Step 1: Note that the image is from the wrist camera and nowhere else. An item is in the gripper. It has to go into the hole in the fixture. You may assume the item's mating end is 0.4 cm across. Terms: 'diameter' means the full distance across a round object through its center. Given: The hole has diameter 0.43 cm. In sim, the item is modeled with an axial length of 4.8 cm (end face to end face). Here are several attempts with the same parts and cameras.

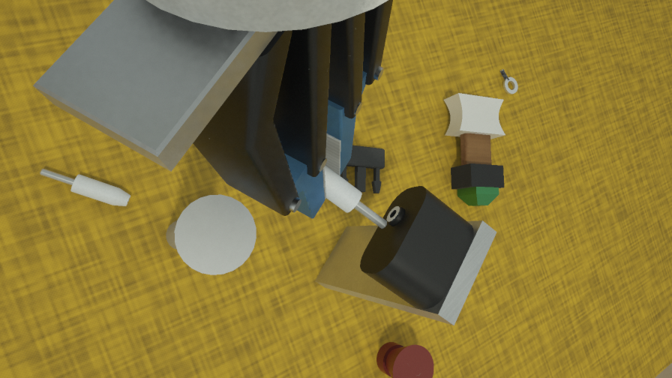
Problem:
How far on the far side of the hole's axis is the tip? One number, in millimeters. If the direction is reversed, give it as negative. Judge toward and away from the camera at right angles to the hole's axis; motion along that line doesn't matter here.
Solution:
-2.4

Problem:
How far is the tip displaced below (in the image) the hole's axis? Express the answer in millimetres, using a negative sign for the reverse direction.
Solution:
6.2

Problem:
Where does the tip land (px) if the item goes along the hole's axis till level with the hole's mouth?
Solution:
(386, 226)

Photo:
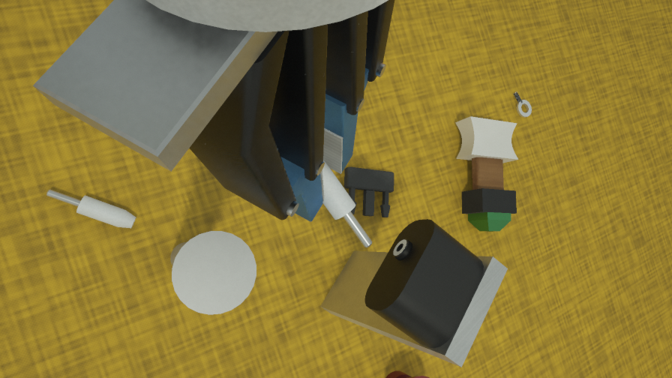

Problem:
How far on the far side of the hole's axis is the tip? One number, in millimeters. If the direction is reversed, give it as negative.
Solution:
2.5

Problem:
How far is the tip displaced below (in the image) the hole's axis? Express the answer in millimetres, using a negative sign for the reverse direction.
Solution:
7.2

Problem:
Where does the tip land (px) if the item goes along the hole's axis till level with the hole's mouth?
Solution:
(387, 259)

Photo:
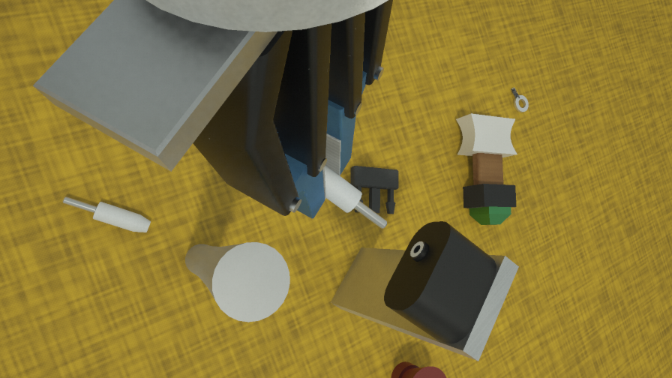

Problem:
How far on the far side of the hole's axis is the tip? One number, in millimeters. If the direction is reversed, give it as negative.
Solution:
0.0

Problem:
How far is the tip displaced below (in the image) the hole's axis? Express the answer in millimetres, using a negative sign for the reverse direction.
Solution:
0.0

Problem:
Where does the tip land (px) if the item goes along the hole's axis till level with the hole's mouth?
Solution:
(417, 249)

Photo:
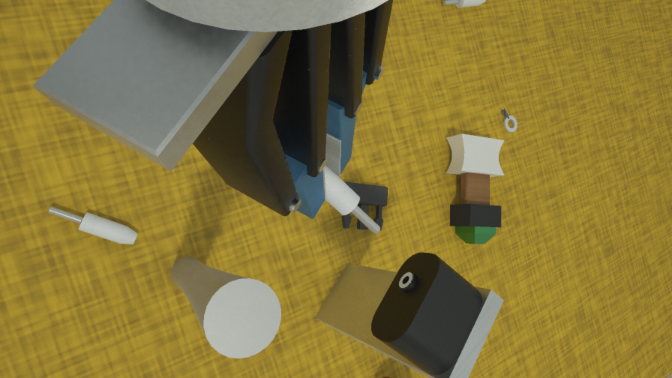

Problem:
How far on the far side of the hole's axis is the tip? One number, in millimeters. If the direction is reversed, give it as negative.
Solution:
2.7

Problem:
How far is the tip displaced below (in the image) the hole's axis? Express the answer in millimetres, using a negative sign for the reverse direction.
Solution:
-9.4

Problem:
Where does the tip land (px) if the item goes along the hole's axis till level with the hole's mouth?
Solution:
(415, 261)

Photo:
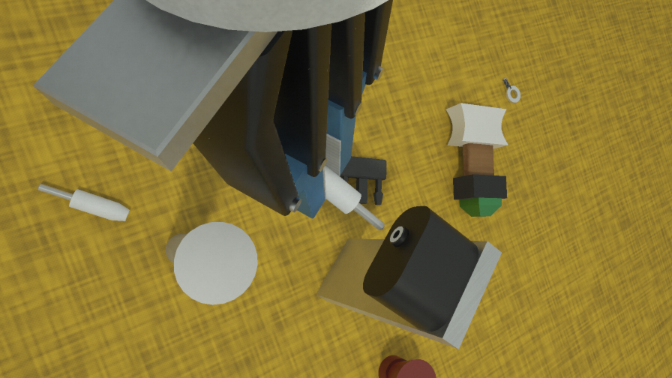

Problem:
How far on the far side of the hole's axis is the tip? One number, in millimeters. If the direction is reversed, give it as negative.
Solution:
4.0

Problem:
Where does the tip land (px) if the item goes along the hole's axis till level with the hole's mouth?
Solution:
(391, 234)

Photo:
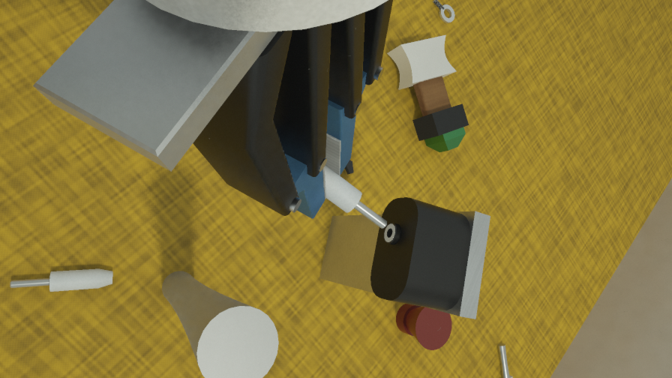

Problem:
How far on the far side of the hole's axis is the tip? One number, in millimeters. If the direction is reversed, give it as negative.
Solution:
0.4

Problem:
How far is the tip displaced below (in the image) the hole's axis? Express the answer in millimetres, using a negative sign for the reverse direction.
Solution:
-2.6

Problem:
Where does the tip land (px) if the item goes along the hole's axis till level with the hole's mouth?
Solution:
(390, 227)

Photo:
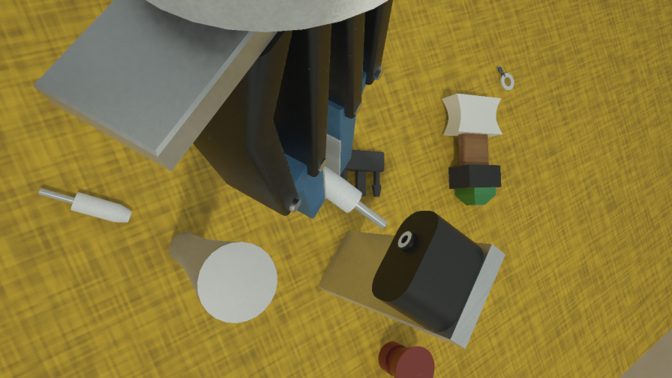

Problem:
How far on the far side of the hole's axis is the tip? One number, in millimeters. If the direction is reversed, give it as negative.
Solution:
-0.1

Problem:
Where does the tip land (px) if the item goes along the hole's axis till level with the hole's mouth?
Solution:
(404, 239)

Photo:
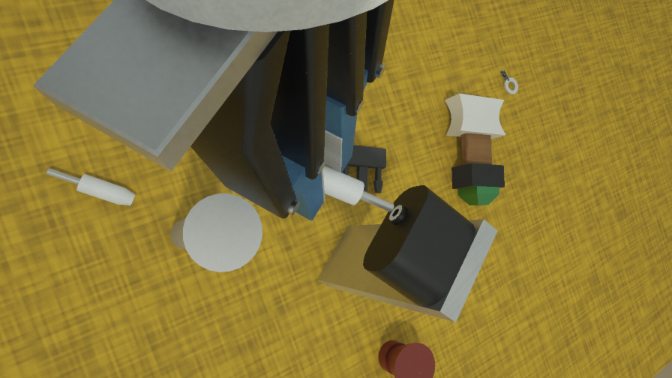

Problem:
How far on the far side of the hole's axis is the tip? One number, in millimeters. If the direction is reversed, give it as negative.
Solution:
-2.6

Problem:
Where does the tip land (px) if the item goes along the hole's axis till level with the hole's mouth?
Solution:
(398, 212)
